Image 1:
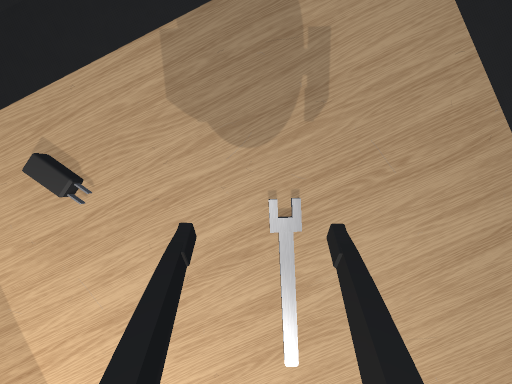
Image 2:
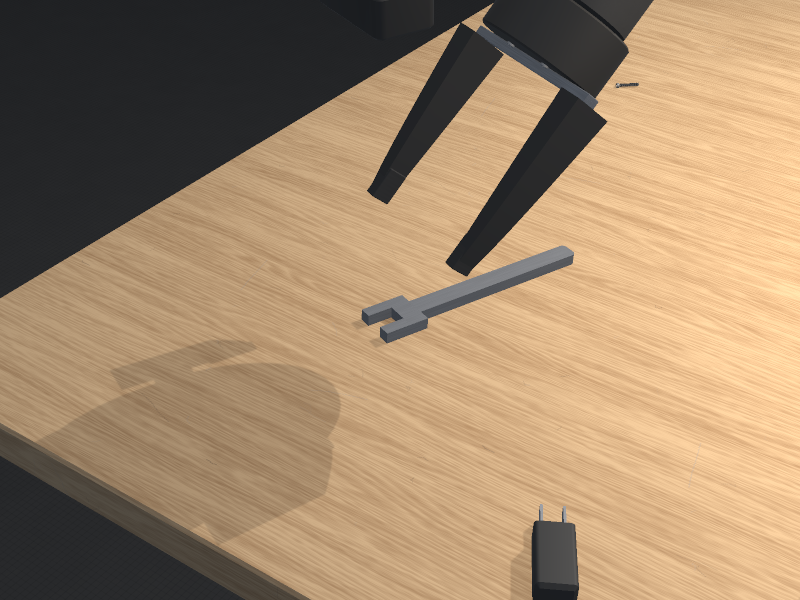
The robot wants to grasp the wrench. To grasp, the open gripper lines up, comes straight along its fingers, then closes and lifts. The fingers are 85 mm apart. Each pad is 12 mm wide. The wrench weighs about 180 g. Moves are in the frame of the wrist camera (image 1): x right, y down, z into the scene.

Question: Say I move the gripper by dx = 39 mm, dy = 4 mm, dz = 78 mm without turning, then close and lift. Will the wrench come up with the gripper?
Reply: Yes

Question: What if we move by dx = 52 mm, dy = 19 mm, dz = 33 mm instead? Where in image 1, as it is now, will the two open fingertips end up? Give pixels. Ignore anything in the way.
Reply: (271, 247) and (381, 248)

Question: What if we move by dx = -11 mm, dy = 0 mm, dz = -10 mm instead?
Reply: (172, 232) and (314, 233)
